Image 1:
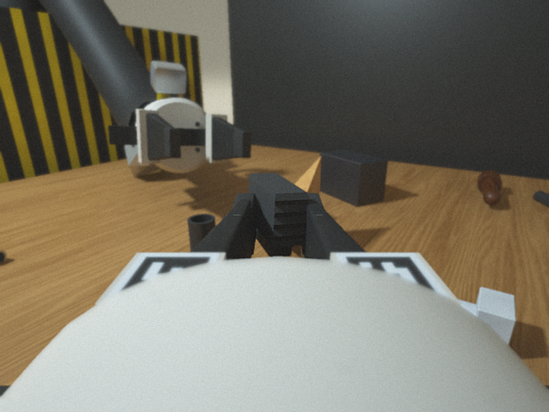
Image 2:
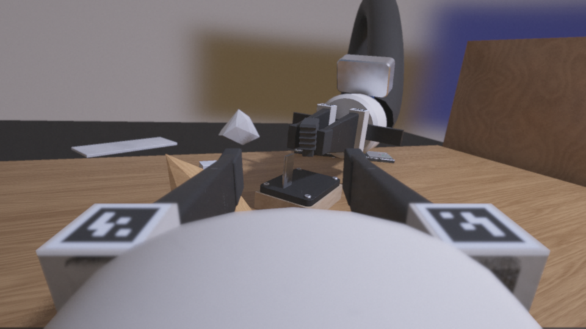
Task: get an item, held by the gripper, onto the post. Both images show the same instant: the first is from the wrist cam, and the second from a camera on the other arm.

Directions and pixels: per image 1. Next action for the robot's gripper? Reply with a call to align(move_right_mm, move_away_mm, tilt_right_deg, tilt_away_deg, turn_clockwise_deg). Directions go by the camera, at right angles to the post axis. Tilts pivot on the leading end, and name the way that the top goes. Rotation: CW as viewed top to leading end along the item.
align(14.7, 8.1, -3, -3, 20)
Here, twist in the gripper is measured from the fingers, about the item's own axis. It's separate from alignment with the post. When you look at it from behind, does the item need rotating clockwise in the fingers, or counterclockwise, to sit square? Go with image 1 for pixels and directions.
clockwise
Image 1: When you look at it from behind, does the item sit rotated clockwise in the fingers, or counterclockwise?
counterclockwise
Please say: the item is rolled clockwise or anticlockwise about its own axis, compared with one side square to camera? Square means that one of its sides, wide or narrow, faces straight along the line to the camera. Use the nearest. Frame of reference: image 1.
Anticlockwise
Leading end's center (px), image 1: [272, 246]
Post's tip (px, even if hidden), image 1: [305, 245]
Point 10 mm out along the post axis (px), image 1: [305, 225]
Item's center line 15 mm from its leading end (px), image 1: [274, 214]
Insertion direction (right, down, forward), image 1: [0.00, 0.94, 0.35]
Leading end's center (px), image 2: [308, 153]
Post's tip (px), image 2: [289, 154]
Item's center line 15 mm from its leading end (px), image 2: [309, 137]
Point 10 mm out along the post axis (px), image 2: [290, 143]
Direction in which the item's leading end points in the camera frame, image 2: [-0.03, 0.95, 0.30]
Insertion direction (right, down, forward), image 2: [-0.10, 0.95, 0.28]
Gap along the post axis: 2.9 mm
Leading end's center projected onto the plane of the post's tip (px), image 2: [308, 156]
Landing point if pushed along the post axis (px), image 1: [272, 252]
